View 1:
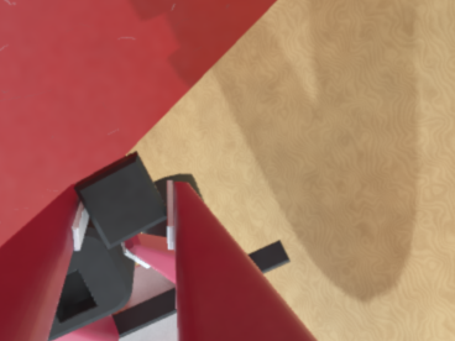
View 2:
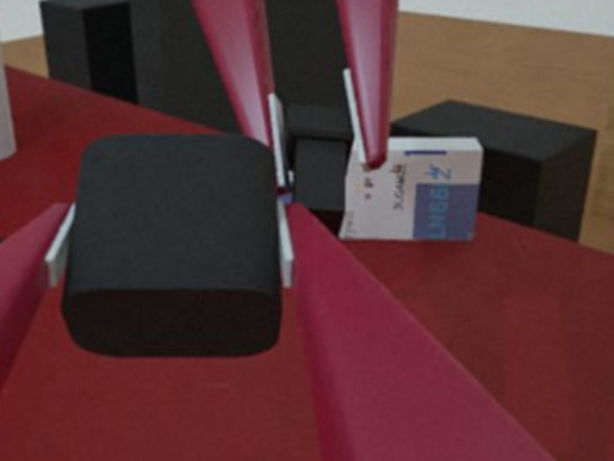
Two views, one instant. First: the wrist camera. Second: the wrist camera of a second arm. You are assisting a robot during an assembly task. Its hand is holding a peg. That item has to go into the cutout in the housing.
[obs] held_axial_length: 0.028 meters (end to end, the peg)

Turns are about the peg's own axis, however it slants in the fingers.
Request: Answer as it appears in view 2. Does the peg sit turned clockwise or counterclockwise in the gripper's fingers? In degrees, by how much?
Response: clockwise, 27 degrees
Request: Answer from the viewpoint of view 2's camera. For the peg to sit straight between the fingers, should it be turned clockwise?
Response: no
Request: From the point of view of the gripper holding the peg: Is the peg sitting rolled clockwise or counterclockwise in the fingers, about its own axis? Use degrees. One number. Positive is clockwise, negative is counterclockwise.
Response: -27
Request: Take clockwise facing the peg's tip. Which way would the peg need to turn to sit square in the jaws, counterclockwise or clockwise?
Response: counterclockwise
